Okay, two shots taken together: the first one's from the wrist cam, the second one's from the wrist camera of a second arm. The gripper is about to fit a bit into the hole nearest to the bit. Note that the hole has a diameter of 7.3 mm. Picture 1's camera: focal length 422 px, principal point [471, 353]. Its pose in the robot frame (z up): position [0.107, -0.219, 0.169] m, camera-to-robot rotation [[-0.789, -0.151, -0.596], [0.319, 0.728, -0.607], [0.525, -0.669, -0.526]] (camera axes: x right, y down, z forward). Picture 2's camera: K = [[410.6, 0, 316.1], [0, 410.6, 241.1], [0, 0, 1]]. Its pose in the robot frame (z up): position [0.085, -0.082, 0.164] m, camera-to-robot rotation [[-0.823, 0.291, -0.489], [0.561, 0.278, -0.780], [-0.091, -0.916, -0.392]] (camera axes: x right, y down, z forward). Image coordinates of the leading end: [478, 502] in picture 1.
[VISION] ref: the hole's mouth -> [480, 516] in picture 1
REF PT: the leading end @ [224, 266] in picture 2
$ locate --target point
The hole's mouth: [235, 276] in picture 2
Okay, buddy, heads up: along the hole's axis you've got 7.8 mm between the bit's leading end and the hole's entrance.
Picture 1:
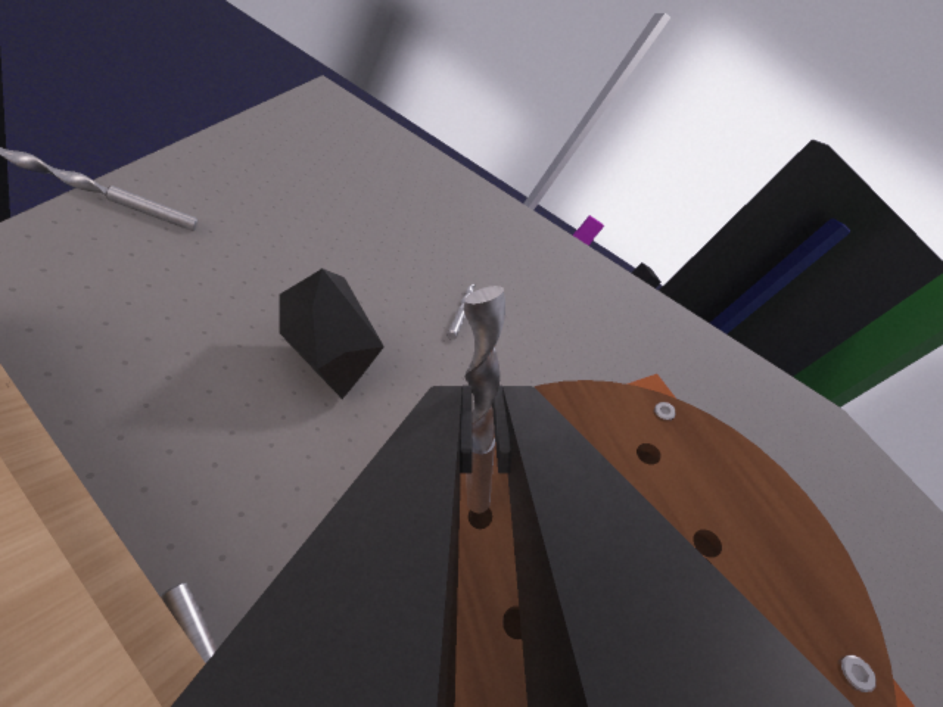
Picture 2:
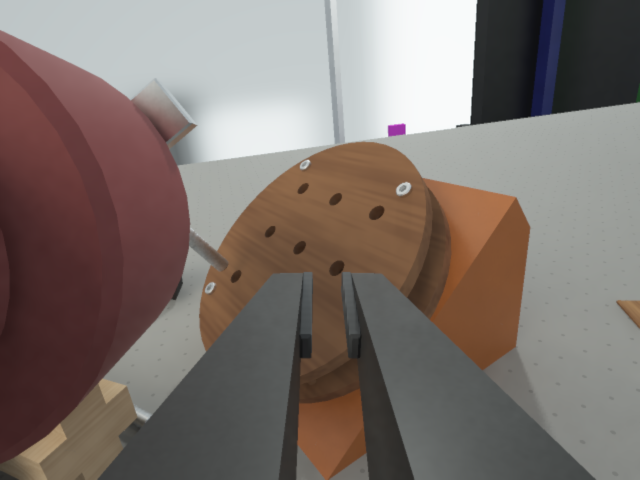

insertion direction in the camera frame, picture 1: [0.08, 0.62, 0.78]
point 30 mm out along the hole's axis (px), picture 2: [189, 244]

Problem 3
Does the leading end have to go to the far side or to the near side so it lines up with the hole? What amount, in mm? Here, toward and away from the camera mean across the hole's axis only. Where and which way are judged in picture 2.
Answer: near side, 1.4 mm

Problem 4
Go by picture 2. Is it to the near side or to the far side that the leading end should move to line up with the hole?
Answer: near side
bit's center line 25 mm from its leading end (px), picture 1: [479, 459]
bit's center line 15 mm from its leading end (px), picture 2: [202, 248]
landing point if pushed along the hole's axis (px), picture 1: [480, 511]
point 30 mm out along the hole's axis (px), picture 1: [472, 477]
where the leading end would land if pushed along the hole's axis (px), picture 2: [235, 274]
